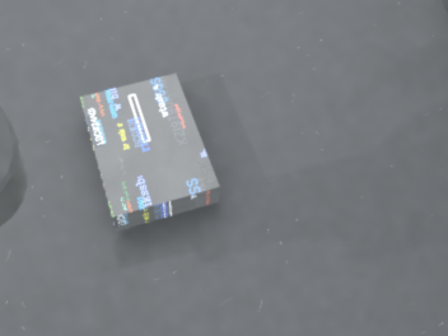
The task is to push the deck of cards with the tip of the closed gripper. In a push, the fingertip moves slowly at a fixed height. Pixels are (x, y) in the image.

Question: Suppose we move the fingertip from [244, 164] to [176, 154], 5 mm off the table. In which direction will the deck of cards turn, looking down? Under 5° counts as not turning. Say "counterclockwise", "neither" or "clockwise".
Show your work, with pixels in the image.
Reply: In the image, it goes mostly left.
The center of mass is at [147, 147]. Projected to the push's height, it's at [148, 151].
The push's line passes through the center of mass.
Pushing left, through the center of mass, slides it with almost no turn.
Answer: neither
